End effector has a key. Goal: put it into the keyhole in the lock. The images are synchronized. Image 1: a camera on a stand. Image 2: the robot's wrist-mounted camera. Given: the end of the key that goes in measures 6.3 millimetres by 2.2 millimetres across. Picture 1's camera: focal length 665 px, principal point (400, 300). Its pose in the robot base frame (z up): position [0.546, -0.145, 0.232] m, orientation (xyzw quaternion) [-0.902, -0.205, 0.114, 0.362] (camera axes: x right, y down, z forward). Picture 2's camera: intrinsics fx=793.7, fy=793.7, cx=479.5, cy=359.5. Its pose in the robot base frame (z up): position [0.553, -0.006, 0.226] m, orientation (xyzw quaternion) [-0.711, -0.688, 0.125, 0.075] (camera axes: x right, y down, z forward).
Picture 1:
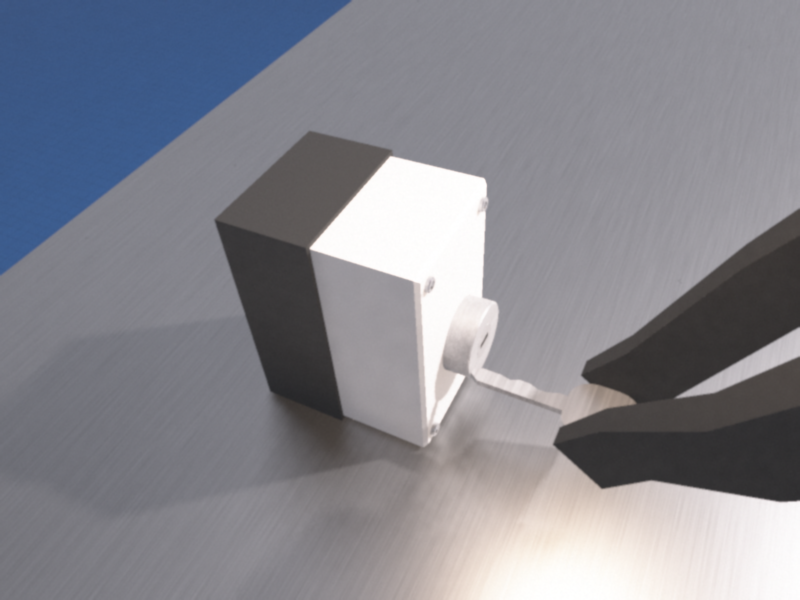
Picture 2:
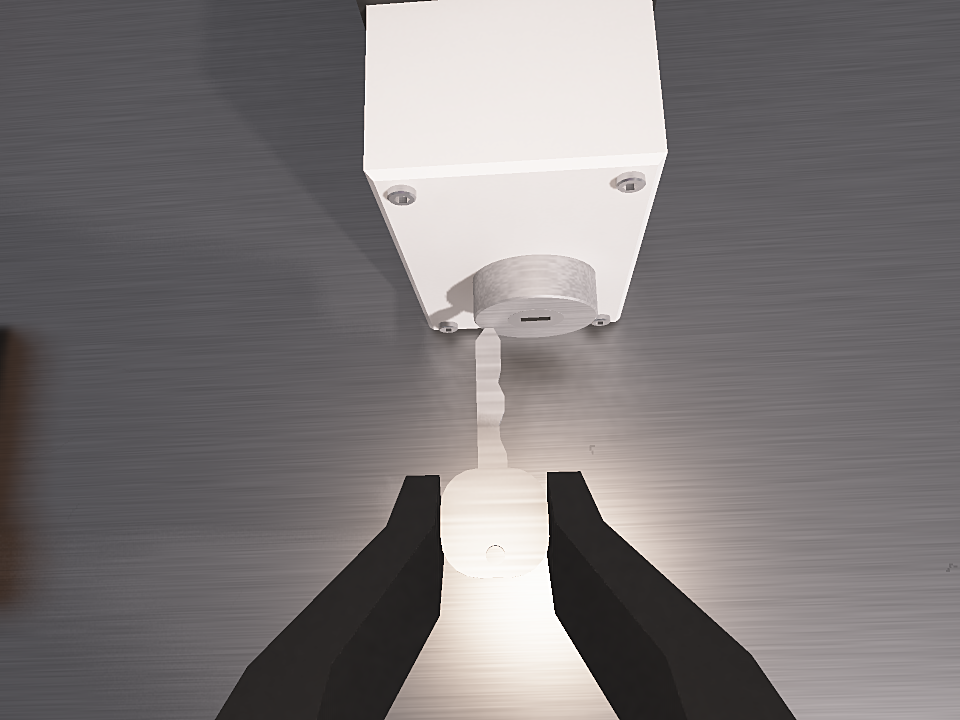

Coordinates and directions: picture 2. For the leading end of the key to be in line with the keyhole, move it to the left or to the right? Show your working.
Tip at (489, 329), keyhole at (535, 319)
Gap along the axis ≈ 0.2 mm
Pushed straight in, it lands at (489, 328)
Its miss has a component of 46.9 px to the left
Scale that way ≈ 4.5 px/mm
Offset = 46.9 / 4.5 = 10.4 mm
=> right
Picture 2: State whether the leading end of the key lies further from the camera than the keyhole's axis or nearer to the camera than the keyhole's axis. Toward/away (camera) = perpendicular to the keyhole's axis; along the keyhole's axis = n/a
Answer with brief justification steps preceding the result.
Picture 2: tip at (489, 329), keyhole at (535, 319)
Picture 1: tip at (472, 372), keyhole at (484, 340)
Let g be the gap along the axis, d the offset away from picture 2's camera, and s the offset to the right in picture 2
s ≈ -10.4 mm
In picture 2 it looks 1.8 mm out along the axis: 0.94 g + 0.33 d + 0.01 s = 1.8
In picture 1 it looks 11.5 mm across the axis (down is positive): 0.65 d - 0.76 s = 11.5
Solving: g = 0.1 mm, d = 5.5 mm
=> further
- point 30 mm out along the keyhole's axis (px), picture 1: (571, 369)
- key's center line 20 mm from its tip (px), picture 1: (529, 392)
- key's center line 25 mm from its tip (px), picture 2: (492, 438)
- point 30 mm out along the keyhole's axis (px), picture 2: (541, 455)
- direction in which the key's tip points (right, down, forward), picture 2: [-0.02, -0.96, 0.28]
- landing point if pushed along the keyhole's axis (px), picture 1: (471, 372)
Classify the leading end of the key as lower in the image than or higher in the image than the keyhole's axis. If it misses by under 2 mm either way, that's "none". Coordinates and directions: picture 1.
lower
